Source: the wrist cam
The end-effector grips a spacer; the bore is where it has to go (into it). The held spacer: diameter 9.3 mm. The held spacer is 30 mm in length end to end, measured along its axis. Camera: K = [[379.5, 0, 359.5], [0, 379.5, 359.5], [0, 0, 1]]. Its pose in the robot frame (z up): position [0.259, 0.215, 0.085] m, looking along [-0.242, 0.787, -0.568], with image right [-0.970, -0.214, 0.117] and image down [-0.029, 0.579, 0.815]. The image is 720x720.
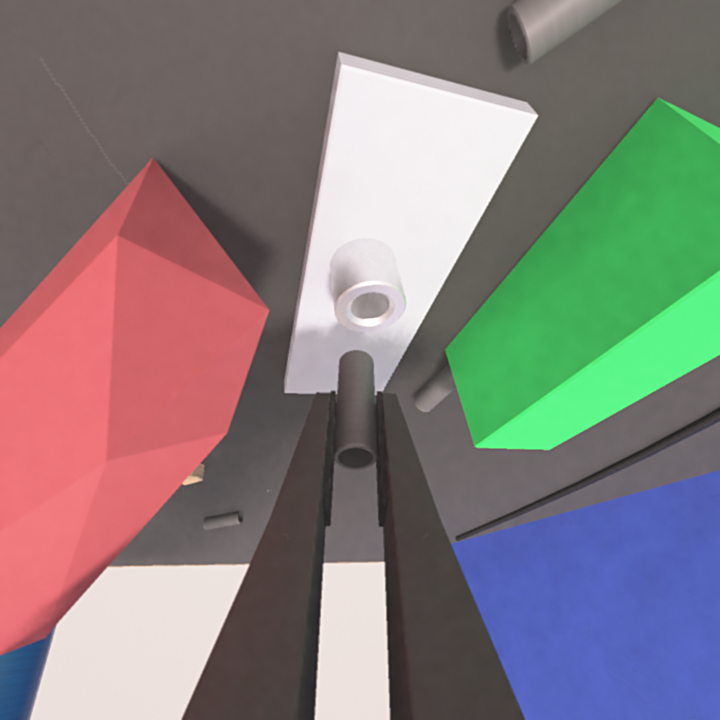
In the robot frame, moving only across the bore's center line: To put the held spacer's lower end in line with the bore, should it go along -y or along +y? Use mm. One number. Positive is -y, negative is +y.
16.1

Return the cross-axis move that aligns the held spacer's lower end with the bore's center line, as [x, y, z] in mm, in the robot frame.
[-0.7, -16.1, 0.0]

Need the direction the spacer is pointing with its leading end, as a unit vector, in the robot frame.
[-0.16, 0.21, -0.96]

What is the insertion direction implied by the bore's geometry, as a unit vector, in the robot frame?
[0.00, 0.00, -1.00]

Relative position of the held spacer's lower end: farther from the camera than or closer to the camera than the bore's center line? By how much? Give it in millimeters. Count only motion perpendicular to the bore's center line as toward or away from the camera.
farther, 15.0 mm

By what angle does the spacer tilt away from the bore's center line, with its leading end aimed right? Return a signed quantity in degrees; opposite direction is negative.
5

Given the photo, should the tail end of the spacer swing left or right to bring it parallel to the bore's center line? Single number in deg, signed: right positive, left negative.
5

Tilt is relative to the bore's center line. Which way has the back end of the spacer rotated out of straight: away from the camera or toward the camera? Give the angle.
Toward the camera, 15°

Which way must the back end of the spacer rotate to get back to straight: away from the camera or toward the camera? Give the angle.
Away from the camera, 15°
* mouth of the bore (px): [370, 309]
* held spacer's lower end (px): [356, 363]
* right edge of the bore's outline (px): [390, 306]
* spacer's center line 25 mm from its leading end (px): [355, 439]
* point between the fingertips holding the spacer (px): [355, 406]
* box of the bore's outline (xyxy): [350, 295, 390, 322]
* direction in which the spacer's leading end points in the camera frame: [0.00, -0.66, 0.75]
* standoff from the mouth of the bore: 4.6 mm
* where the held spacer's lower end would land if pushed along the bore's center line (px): [354, 349]
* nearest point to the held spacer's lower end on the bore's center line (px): [373, 324]
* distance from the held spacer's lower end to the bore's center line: 16.1 mm
